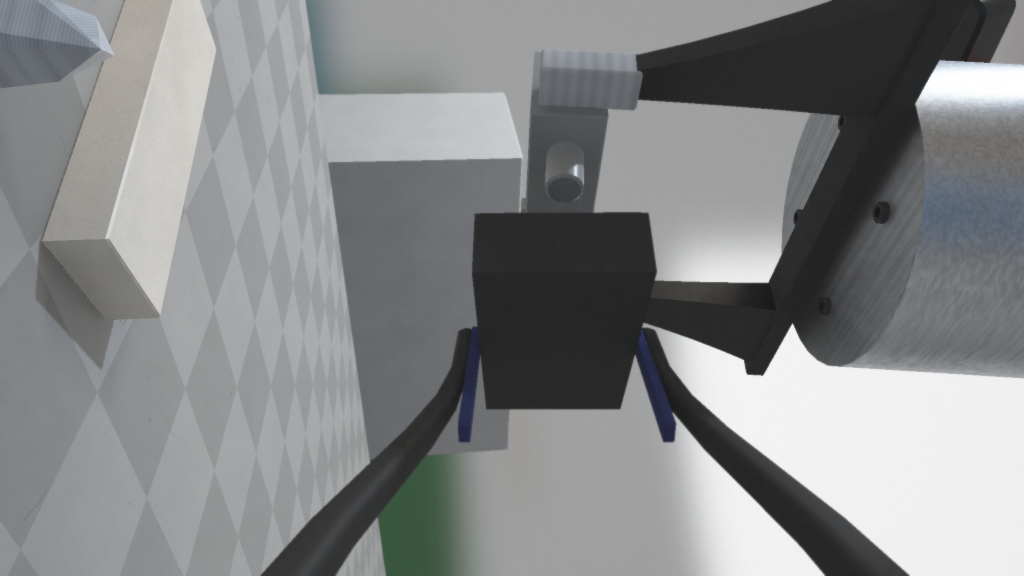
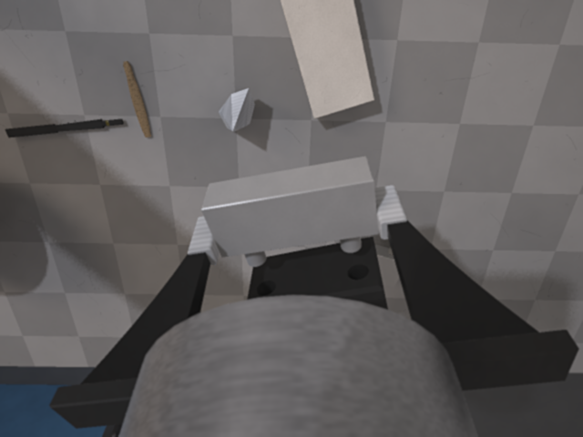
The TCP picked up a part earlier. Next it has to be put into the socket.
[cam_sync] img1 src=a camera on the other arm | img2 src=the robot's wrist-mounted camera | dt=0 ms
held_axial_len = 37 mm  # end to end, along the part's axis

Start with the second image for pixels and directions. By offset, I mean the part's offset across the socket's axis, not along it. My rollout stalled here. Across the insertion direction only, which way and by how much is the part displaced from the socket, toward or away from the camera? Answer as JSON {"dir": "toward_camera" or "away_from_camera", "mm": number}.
{"dir": "away_from_camera", "mm": 5.1}

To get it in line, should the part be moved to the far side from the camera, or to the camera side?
To the camera side, 5.1 mm.

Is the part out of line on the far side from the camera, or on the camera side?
On the far side from the camera, 5.1 mm.

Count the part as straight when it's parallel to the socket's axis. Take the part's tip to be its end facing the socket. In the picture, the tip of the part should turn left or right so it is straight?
right

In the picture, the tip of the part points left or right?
left

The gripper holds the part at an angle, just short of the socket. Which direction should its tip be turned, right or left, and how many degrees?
Right, 3.8 degrees

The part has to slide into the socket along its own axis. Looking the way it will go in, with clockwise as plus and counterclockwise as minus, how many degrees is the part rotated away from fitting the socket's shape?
-1.8°

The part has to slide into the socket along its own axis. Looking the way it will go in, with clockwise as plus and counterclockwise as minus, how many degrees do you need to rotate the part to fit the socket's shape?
+1.8°

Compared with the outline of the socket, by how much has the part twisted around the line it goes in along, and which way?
Anticlockwise, 1.8°.

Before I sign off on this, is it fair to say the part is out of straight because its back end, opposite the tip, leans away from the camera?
No

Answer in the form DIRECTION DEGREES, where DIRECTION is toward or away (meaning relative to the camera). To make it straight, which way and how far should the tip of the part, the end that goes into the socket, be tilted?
toward 4.2

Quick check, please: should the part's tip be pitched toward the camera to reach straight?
Yes
